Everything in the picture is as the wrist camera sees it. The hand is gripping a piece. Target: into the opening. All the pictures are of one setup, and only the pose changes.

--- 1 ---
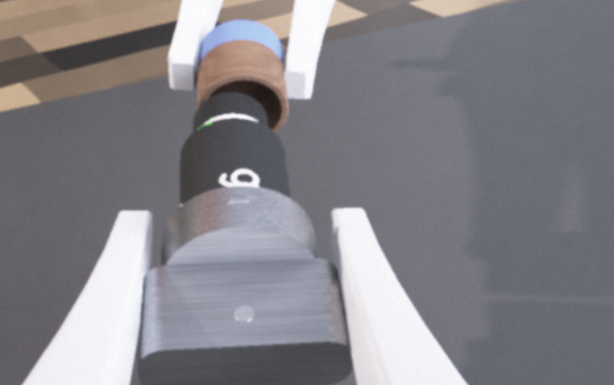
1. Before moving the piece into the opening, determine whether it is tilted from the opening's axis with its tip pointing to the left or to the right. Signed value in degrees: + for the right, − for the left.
-1.3

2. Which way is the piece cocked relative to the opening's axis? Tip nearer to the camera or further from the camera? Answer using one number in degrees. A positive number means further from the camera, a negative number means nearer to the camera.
0.2

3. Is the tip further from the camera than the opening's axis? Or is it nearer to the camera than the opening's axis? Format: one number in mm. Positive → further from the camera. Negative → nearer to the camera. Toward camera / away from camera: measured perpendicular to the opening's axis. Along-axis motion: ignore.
-0.2

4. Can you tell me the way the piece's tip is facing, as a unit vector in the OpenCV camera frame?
[-0.06, -0.54, 0.84]

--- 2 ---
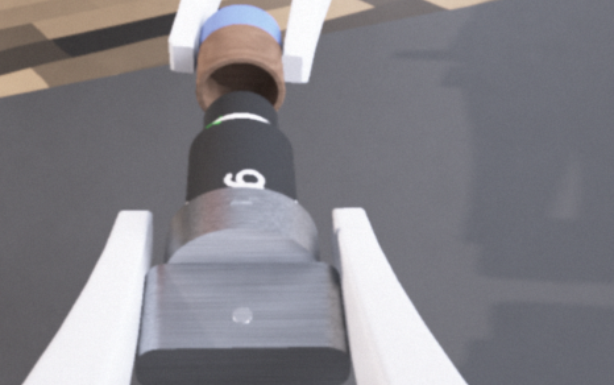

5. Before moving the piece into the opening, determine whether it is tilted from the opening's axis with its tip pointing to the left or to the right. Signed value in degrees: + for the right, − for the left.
0.0

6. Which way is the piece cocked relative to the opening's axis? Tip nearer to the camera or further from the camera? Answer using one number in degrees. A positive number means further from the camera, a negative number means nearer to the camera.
0.0

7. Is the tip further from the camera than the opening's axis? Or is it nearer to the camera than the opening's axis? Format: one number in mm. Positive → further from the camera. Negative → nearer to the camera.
0.0

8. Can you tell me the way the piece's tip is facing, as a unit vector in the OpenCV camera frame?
[-0.01, -0.55, 0.84]

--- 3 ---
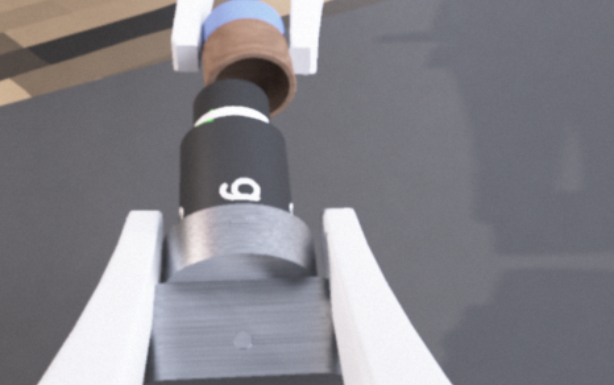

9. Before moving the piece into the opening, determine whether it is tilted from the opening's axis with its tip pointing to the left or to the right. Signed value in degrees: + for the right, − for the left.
3.8

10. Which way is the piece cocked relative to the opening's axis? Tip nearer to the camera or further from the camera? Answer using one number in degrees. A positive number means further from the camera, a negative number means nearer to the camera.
-9.5

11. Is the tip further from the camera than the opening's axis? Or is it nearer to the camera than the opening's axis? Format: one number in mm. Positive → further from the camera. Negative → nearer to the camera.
-2.1

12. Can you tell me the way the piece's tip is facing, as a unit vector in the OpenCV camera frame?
[-0.05, -0.69, 0.73]

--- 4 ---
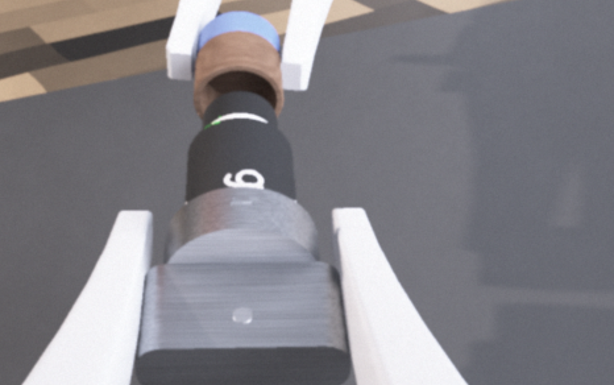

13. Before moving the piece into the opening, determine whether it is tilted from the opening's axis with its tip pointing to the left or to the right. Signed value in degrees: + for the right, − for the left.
-0.3

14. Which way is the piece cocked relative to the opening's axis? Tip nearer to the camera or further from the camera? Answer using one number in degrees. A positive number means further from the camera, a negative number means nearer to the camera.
0.0

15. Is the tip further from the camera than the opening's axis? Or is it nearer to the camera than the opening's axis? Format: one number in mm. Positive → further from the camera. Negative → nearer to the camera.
-0.2

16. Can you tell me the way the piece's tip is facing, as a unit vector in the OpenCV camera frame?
[-0.02, -0.55, 0.84]

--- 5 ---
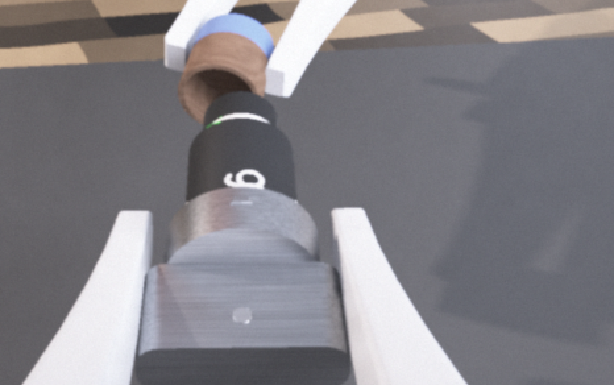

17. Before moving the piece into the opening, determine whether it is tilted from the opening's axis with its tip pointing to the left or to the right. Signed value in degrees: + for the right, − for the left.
-10.1

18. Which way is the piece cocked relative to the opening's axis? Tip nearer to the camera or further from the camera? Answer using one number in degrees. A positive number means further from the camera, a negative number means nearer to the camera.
2.8

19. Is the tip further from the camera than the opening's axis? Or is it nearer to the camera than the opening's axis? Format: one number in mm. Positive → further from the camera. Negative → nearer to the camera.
-9.4

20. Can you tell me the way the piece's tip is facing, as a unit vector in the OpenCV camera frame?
[-0.01, -0.55, 0.84]

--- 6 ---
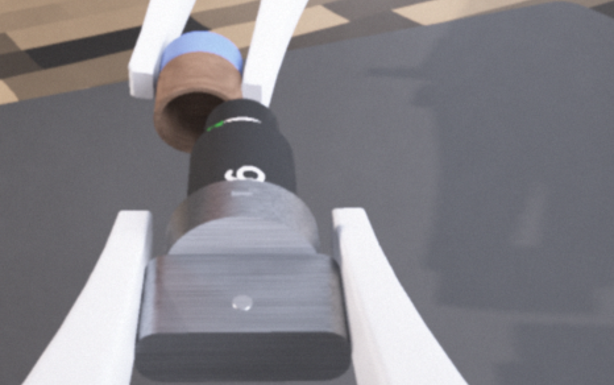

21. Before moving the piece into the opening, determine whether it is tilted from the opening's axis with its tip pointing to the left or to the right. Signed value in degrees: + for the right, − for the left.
0.4

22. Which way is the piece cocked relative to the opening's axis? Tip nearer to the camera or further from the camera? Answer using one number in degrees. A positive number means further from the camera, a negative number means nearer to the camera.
5.0

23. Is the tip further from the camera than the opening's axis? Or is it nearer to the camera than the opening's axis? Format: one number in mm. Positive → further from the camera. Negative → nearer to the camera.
-3.0

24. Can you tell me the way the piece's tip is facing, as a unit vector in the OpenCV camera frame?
[-0.01, -0.47, 0.88]

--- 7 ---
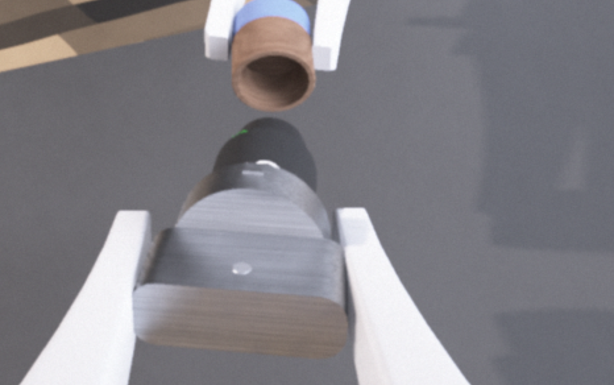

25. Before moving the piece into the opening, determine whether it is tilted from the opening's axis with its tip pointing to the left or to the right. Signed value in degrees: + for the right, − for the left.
5.9

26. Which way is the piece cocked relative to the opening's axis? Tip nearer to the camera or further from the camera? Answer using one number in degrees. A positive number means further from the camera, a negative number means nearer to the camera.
21.2

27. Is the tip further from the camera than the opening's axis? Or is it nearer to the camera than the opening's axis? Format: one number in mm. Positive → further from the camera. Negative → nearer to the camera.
0.5

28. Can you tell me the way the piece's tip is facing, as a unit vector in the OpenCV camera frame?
[0.11, -0.29, 0.95]

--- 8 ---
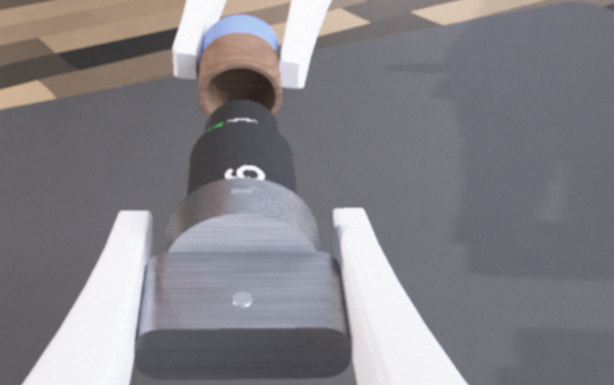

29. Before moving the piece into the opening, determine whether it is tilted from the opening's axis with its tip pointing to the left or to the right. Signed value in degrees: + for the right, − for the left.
0.2

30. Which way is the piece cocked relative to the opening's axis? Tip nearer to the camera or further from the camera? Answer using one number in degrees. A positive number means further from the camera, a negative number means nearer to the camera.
4.4

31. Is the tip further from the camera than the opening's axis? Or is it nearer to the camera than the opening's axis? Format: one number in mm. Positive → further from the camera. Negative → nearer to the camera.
-5.4

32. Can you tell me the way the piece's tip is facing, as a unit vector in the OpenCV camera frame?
[-0.01, -0.46, 0.89]
